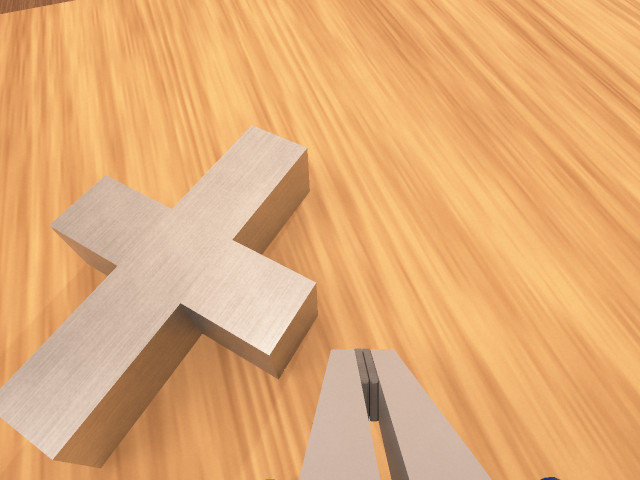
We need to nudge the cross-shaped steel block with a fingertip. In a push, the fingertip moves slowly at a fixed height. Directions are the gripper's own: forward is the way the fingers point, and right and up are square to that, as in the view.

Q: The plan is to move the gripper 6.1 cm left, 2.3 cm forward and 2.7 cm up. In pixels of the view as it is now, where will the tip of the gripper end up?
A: (169, 256)

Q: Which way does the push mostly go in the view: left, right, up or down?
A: left

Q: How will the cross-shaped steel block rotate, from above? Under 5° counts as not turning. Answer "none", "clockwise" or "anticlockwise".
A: none
